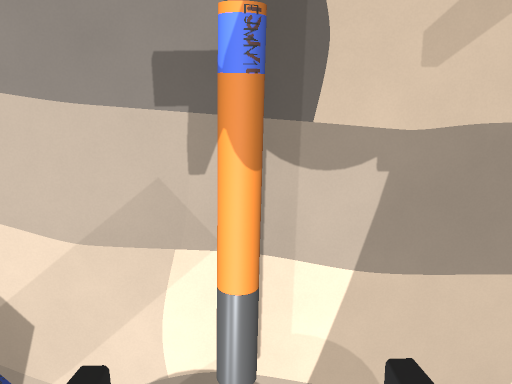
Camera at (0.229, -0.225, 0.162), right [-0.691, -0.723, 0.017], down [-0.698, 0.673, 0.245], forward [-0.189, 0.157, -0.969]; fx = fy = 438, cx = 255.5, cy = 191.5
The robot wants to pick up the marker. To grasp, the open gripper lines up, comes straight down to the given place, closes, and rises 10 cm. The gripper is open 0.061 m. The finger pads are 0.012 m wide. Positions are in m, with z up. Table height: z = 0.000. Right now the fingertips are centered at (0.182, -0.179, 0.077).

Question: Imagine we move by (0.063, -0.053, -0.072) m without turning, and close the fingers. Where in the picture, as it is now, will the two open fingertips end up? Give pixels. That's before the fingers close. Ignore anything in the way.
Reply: (140, 31) and (322, 29)

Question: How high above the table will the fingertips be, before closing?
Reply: 0.006 m

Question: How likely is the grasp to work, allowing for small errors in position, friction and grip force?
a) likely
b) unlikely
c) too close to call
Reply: a

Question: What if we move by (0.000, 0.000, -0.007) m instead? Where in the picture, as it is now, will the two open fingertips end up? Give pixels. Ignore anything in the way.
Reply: (119, 367) and (376, 361)

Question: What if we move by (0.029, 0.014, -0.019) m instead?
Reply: (11, 302) and (249, 297)
